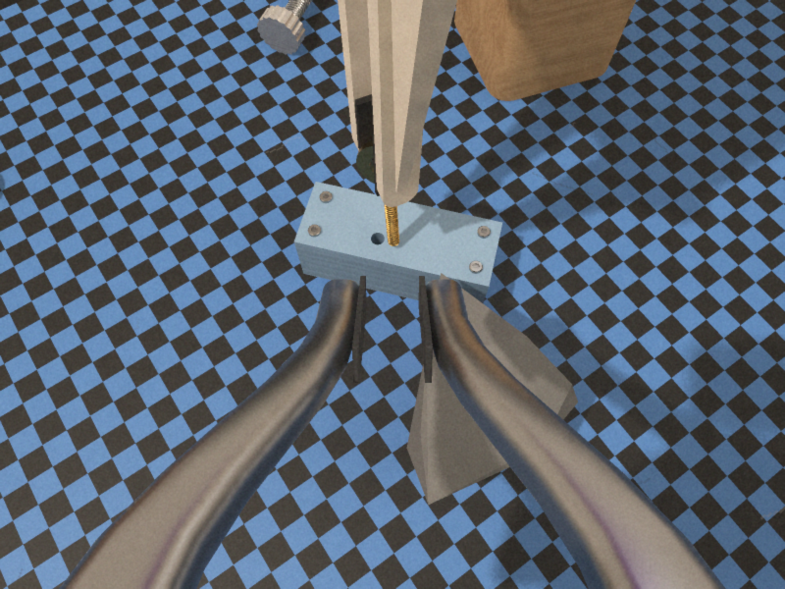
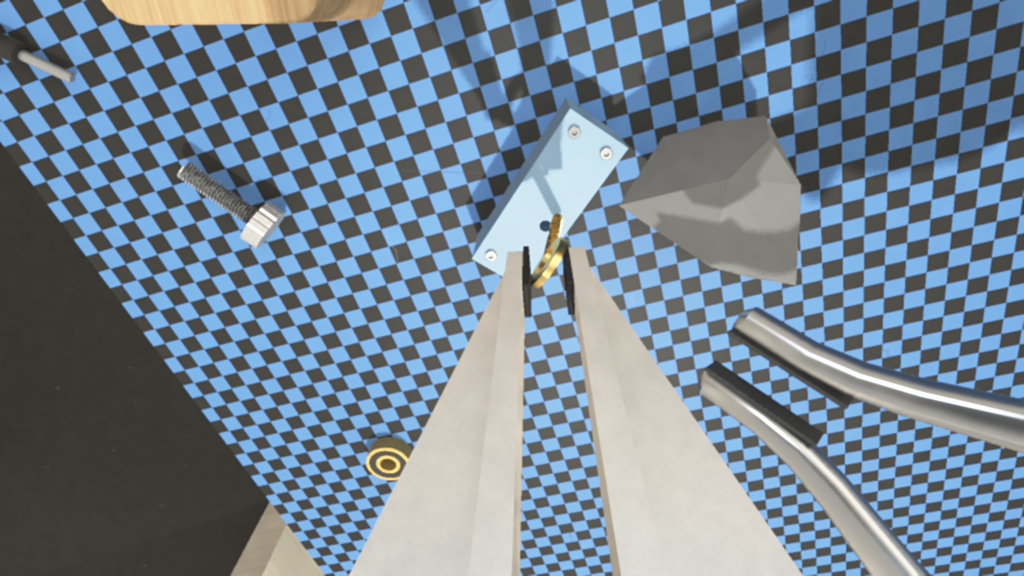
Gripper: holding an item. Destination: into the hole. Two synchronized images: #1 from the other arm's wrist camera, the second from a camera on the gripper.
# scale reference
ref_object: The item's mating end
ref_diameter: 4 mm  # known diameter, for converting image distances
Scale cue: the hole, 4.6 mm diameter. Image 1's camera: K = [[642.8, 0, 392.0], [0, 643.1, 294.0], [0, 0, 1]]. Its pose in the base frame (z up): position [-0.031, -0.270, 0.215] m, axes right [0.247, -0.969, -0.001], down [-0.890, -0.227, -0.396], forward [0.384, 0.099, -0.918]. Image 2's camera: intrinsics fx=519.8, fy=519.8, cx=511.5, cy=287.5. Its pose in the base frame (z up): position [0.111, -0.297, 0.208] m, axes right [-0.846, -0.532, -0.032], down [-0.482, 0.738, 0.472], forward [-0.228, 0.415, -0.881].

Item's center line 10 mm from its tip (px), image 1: (392, 223)
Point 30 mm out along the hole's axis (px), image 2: (547, 260)
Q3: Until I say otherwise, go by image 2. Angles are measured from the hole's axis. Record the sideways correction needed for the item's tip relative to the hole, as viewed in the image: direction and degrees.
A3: Left, 7°
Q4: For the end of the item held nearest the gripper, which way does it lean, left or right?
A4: left
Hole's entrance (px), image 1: (377, 238)
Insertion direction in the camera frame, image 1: [0.00, 0.40, 0.92]
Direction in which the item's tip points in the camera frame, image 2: [0.16, -0.48, 0.87]
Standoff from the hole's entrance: 2.8 mm
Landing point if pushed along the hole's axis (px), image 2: (557, 215)
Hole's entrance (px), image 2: (545, 226)
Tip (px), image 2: (557, 218)
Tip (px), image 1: (393, 241)
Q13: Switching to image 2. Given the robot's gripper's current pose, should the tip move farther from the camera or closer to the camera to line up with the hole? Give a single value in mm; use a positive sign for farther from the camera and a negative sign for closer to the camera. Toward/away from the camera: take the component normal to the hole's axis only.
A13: 3.7
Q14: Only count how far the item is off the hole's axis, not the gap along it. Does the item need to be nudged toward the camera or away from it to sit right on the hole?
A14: Away from it
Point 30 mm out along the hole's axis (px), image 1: (375, 189)
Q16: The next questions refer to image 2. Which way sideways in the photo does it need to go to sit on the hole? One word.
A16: left
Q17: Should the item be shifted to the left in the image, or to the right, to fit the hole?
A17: It should be shifted to the left.
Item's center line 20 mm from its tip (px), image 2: (552, 239)
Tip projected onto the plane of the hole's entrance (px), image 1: (393, 245)
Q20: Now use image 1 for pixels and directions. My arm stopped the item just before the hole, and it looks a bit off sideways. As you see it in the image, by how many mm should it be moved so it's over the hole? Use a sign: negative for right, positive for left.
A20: +5.3 mm
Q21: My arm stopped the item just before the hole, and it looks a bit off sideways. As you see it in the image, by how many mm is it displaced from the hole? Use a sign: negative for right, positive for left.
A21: -5.3 mm
